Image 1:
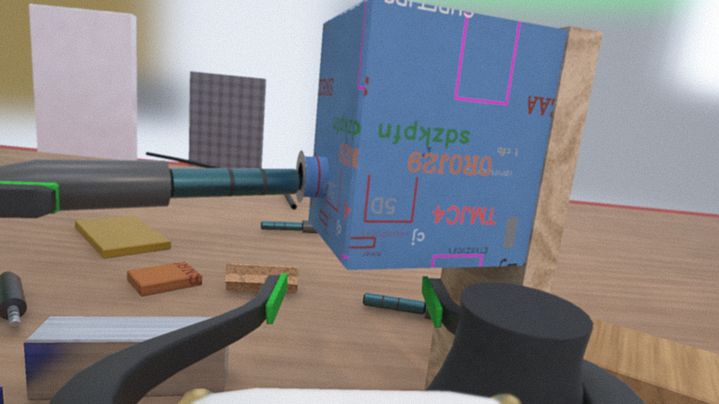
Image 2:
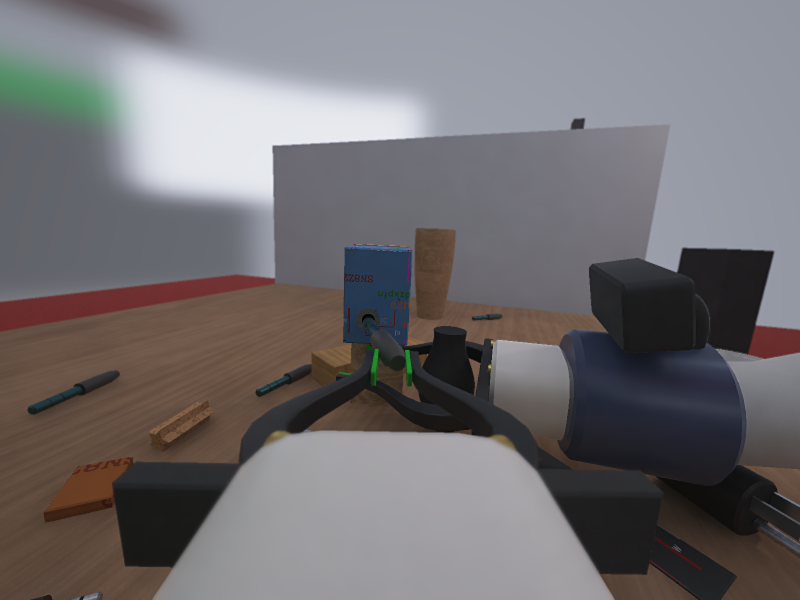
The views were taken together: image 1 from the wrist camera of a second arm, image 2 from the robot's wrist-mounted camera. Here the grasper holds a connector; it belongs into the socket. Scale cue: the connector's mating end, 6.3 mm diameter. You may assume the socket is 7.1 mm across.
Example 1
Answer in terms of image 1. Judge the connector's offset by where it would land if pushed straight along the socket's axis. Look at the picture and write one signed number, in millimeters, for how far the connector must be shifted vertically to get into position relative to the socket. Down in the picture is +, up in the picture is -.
-1.2 mm
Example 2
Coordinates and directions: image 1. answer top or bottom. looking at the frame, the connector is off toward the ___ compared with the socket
bottom
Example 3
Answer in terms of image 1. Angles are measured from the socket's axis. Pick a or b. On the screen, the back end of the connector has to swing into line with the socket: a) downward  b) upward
b
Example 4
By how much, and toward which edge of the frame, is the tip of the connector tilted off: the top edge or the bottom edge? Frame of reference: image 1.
3° toward the top edge
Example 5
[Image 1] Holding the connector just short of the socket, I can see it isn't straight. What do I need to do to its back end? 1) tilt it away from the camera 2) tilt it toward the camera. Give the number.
1
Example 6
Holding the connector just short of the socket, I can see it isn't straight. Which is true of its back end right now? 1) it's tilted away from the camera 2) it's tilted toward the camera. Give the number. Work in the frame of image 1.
2
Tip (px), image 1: (297, 181)
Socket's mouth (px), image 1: (300, 176)
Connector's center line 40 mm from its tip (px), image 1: (111, 184)
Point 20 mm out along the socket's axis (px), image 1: (214, 172)
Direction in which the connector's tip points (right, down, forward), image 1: [0.83, -0.04, 0.56]
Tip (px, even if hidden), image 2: (368, 322)
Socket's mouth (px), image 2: (368, 320)
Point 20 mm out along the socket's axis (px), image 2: (365, 330)
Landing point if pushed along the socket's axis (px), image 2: (368, 322)
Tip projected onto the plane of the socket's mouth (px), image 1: (300, 181)
